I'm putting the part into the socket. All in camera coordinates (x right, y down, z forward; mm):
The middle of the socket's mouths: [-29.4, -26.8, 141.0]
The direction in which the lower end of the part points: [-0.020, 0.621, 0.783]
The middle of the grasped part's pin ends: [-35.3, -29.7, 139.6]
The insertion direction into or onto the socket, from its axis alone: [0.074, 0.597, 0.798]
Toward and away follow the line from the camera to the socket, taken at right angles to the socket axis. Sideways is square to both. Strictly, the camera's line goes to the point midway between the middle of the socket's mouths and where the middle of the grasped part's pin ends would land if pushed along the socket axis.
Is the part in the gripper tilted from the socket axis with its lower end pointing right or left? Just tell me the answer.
Left

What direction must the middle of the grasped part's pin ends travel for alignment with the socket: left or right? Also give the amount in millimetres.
Right, 4.8 mm

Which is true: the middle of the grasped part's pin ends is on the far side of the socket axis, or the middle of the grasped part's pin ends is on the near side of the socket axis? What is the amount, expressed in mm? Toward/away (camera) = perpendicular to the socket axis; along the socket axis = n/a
Far side, 3.4 mm
